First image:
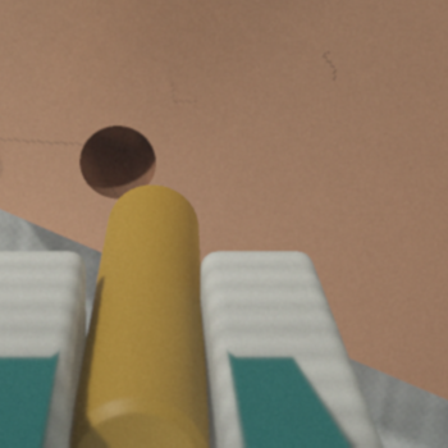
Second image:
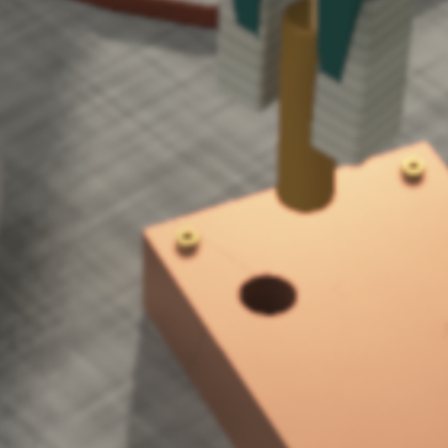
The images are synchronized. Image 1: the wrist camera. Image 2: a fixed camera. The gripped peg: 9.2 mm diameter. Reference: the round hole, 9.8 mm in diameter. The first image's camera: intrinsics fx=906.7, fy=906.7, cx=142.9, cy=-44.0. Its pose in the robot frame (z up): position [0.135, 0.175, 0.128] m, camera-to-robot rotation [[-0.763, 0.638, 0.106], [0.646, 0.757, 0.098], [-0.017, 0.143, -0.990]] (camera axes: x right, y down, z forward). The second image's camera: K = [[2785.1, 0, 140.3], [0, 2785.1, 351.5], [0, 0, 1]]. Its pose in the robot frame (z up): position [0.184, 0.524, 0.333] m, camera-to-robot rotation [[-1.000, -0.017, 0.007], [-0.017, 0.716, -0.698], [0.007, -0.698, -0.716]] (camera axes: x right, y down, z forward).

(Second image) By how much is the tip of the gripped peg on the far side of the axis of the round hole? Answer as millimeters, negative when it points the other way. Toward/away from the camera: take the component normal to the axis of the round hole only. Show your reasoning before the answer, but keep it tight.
The second image: leading end at [305, 196], round hole at [267, 295]
The first image: leading end at [153, 226], round hole at [117, 162]
Let g be the gap along the axis, d the offset away from the second image's camera, and s the offset to the right in the second image
s ≈ 5.0 mm
In the second image it looks 15.5 mm out along the axis: 0.71 g + 0.7 d - 0.01 s = 15.5
In the first image it looks 5.8 mm out along the axis: 0.36 g - 0.67 d - 0.64 s = 5.8
Solving: g = 23.0 mm, d = -1.1 mm
Final answer: -1.1
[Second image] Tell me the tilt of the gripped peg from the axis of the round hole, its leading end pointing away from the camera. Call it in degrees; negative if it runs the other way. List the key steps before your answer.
If it were straight, the gripped peg would be seen about 48° from end-on
It's seen about 49° from end-on
Its back end leans 49 - 48 = 1° further from the camera, so its leading end points nearer to the camera
Final answer: -1
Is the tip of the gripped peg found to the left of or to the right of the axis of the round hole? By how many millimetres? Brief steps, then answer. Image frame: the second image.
Leading end at [305, 196], round hole at [267, 295]
Gap along the axis ≈ 22.9 mm
Pushed straight in, it lands at [298, 301]
Its miss has a component of 30.9 px to the right
Scale that way ≈ 6.21 px/mm
Offset = 30.9 / 6.21 = 5.0 mm
Final answer: 5.0 mm right
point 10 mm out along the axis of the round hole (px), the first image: [113, 194]
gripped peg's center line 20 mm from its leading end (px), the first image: [146, 334]
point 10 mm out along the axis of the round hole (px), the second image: [270, 250]
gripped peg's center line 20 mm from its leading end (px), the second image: [310, 96]
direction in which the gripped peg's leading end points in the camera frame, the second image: [0.01, 0.71, 0.70]
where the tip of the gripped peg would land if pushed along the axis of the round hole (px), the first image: [154, 146]
